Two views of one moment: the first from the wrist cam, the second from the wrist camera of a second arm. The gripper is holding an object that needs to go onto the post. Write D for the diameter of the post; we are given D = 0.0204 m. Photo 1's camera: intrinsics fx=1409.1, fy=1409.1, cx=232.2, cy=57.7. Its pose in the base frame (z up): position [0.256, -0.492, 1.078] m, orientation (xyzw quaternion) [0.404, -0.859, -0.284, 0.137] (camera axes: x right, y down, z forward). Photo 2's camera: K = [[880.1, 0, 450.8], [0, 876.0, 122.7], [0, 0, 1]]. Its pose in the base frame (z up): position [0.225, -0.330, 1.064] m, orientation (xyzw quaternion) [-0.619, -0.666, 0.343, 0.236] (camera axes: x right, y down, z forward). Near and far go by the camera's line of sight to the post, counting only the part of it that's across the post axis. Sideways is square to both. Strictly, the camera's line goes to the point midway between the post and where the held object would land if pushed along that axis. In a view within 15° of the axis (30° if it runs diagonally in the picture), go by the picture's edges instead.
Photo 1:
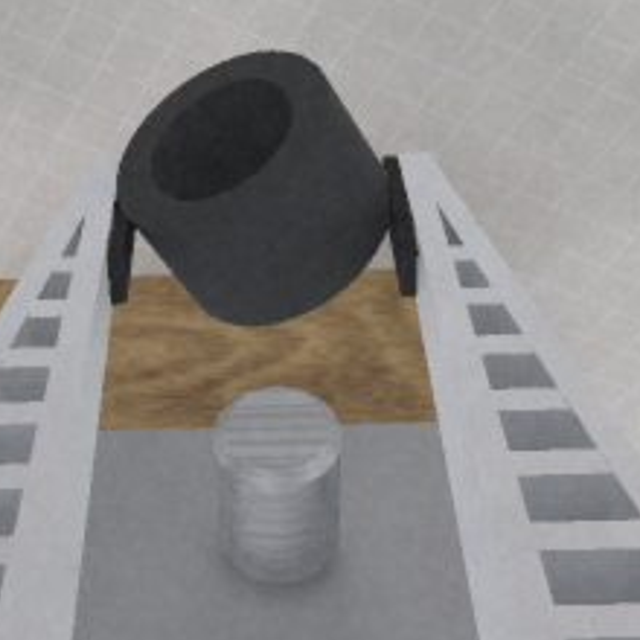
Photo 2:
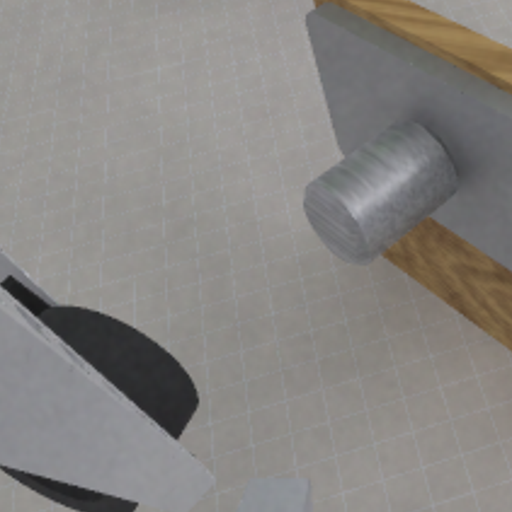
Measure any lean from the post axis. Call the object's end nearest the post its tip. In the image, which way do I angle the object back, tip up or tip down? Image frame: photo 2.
Tip down

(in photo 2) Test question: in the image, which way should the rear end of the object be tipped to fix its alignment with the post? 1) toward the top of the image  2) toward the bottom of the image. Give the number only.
1

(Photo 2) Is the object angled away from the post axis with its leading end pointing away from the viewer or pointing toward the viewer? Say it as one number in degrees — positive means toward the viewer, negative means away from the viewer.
-19

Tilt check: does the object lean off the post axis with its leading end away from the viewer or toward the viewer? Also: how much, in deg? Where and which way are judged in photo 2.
Away, 19 degrees

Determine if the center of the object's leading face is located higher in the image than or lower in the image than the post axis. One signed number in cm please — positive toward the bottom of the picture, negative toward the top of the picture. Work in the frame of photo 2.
-0.4
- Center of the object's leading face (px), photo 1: (288, 232)
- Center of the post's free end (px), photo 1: (276, 428)
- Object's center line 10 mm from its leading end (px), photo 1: (255, 185)
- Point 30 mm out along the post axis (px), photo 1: (273, 295)
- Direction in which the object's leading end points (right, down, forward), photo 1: [0.47, 0.69, 0.55]
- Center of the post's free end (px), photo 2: (329, 230)
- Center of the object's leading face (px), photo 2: (118, 363)
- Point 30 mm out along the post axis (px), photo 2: (205, 325)
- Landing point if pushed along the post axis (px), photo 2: (319, 214)
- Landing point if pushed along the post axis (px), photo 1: (292, 443)
